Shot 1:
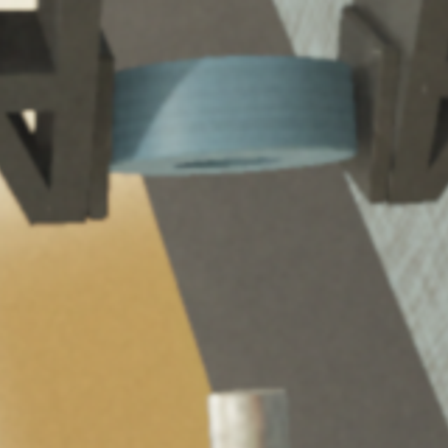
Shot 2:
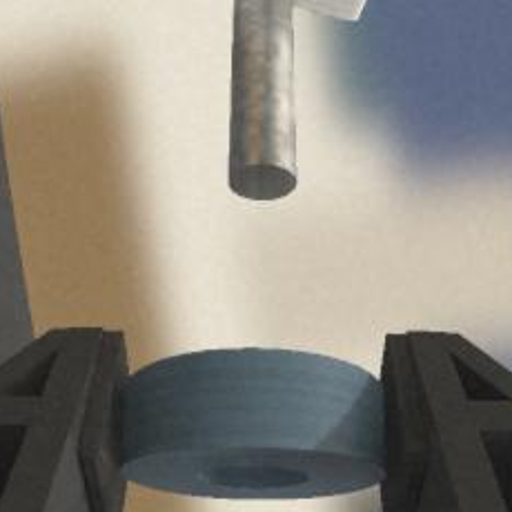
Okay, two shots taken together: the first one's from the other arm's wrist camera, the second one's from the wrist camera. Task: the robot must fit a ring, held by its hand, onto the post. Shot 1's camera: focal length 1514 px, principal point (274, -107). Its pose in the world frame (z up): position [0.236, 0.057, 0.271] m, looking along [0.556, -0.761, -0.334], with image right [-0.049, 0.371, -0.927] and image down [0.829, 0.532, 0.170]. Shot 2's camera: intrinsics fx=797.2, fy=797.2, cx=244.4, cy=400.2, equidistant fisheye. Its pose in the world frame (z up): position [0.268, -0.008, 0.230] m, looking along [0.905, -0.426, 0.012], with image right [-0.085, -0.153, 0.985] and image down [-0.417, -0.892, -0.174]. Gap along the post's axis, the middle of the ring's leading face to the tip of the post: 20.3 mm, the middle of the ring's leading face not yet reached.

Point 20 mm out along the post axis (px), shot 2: (261, 374)
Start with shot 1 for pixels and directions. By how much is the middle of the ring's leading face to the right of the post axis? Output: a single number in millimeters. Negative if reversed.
-0.5
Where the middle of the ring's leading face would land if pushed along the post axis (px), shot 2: (256, 205)
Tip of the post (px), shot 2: (262, 183)
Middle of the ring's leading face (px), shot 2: (254, 391)
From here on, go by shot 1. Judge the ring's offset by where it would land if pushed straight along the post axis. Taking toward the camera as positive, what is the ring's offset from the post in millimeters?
-4.3 mm
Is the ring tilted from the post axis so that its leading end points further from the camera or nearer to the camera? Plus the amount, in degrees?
0 degrees
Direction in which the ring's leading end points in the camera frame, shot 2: [0.02, -0.96, 0.29]
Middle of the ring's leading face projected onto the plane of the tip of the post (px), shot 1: (241, 389)
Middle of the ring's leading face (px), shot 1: (228, 163)
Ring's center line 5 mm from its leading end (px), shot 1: (225, 109)
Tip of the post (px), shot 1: (247, 392)
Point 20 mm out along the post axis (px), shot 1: (233, 162)
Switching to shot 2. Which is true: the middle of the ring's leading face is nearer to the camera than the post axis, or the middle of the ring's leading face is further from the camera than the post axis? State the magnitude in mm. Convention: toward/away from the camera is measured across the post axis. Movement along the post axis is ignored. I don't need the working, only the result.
Further, 4.3 mm
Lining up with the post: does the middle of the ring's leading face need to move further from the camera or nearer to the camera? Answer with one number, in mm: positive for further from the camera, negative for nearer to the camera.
-4.3
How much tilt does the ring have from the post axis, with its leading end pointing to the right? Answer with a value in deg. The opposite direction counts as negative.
0
